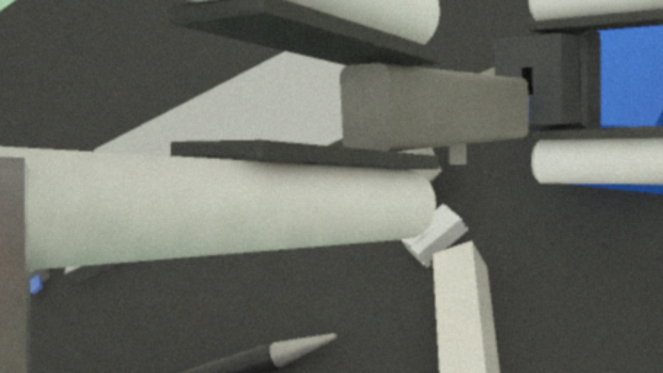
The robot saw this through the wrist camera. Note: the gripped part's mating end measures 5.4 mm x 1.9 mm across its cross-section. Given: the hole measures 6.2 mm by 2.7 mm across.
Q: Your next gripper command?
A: Swing the gripped part's rear end 6° away from the camera, pivoting on its tip. Shift the gripped part 6.2 mm up in the image. Then push it straight in.
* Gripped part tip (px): (525, 108)
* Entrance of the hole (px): (527, 80)
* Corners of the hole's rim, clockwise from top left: (521, 67), (532, 66), (533, 94), (522, 94)
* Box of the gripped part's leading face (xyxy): [520, 96, 529, 120]
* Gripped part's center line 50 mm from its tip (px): (435, 108)
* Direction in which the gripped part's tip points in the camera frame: [0.41, -0.15, 0.90]
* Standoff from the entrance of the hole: 0.7 mm
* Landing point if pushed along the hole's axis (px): (526, 108)
